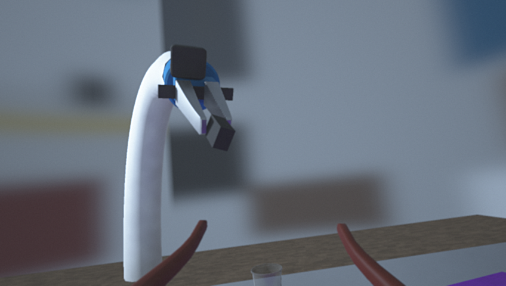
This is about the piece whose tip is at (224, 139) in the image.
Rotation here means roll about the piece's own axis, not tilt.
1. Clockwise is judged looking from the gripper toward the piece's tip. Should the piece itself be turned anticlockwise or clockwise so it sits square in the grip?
Clockwise

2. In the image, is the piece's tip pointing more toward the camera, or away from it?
Toward

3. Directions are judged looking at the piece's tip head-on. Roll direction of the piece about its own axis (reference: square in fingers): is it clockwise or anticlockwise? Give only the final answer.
Clockwise
